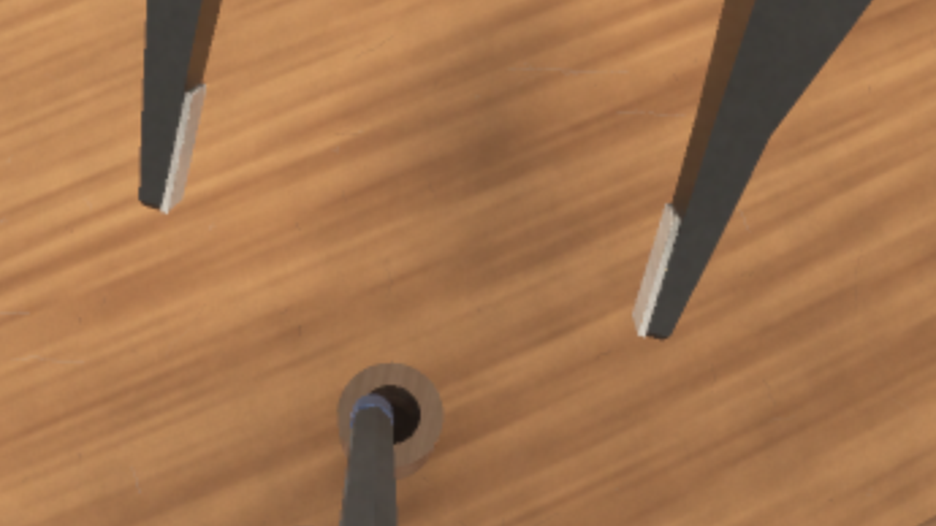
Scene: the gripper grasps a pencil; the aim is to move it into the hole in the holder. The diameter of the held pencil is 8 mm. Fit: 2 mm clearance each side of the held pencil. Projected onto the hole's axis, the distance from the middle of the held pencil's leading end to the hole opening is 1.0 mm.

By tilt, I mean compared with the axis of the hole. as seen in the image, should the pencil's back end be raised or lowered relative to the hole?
it should be raised.

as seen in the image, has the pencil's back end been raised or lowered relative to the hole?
it's been lowered.
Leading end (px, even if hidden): (372,413)
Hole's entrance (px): (390,414)
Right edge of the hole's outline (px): (420,415)
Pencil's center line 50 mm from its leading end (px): (370,463)
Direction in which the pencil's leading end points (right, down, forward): [-0.04, 0.00, 1.00]
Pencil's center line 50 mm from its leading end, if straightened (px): (374,370)
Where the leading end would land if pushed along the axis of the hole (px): (372,414)
